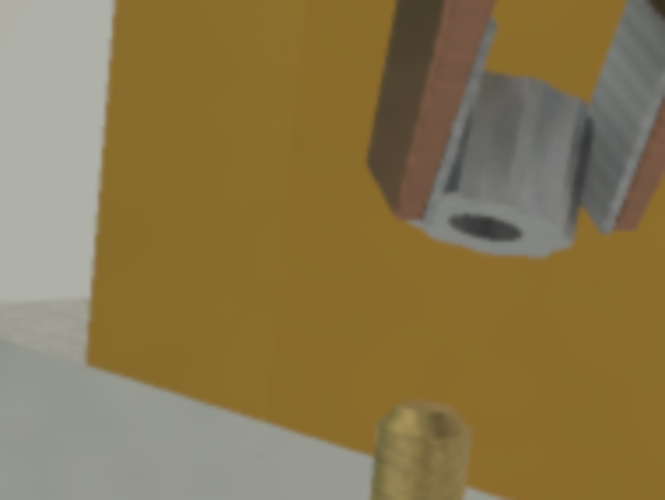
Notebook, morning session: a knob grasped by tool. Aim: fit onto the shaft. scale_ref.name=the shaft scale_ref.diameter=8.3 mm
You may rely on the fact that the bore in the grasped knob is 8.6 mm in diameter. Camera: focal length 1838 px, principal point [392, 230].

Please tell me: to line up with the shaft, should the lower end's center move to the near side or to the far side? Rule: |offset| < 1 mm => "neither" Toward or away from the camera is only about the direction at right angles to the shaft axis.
Near side
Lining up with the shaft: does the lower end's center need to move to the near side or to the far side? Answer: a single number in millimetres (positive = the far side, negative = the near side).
-45.4
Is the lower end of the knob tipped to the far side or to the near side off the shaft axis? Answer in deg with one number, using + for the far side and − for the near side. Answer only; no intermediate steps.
-24
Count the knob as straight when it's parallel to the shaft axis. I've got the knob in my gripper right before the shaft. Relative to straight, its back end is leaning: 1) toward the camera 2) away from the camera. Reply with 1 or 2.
2
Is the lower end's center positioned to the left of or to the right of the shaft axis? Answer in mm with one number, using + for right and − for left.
3.9
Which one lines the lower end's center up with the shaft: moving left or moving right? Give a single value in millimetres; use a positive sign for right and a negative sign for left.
-3.9
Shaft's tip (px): [426, 406]
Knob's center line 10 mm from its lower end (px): [501, 145]
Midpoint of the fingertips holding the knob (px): [499, 201]
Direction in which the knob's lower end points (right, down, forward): [-0.20, 0.94, -0.29]
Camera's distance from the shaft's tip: 16.1 cm
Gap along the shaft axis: 11.0 mm
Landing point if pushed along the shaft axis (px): [474, 324]
